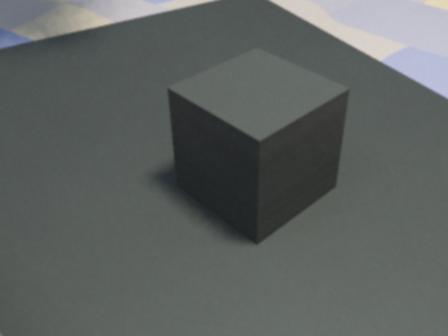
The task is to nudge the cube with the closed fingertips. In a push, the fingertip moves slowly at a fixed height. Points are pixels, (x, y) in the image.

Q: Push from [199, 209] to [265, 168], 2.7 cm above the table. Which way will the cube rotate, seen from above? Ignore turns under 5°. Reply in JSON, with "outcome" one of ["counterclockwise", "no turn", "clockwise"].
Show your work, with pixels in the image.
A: In the image, it goes mostly right.
The center of mass is at [257, 140]. Projected to the push's height, it's at [257, 126].
The push's line passes below the center of mass.
Pushing right, below the center of mass, turns it counterclockwise.
Answer: {"outcome": "counterclockwise"}
